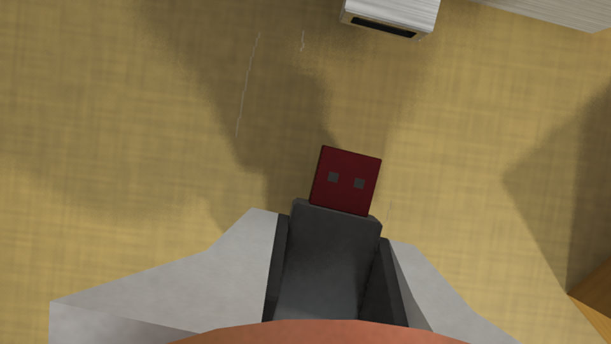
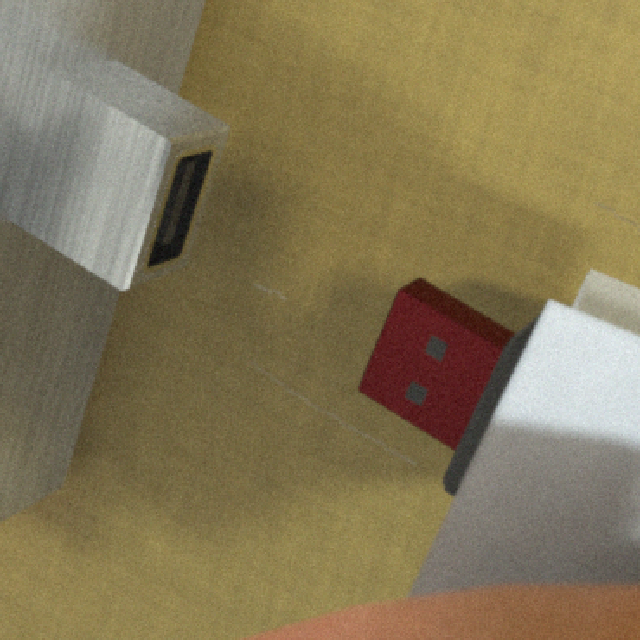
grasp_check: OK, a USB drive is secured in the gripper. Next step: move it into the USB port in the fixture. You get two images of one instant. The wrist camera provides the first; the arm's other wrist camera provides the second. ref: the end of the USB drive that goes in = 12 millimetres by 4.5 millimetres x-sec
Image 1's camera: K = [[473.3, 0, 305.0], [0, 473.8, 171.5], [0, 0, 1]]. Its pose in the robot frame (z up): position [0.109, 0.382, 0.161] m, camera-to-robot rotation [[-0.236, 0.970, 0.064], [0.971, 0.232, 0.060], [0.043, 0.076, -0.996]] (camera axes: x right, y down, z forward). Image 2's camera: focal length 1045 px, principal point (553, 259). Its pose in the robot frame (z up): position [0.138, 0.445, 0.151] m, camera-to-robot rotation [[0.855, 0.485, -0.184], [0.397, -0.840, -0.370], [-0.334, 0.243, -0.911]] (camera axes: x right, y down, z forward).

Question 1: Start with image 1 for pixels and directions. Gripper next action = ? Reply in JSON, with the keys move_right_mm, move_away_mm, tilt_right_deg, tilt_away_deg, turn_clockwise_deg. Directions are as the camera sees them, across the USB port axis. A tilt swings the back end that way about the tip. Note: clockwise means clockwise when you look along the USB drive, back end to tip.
{"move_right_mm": 0.1, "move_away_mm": -0.3, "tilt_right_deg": 0, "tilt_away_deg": 0, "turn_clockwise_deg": 0}
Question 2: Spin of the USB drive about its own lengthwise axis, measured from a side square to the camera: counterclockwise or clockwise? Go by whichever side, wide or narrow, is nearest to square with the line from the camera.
Clockwise
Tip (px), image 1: (351, 151)
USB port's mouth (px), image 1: (383, 27)
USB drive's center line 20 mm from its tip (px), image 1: (327, 247)
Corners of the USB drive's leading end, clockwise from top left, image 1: (321, 144), (323, 144), (382, 159), (378, 158)
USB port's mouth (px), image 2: (179, 209)
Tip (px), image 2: (387, 333)
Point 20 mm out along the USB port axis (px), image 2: (342, 307)
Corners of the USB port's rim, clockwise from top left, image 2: (179, 157), (213, 149), (180, 256), (145, 269)
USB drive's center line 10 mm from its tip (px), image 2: (474, 386)
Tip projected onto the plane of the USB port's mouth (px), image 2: (181, 209)
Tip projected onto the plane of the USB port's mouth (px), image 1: (382, 27)
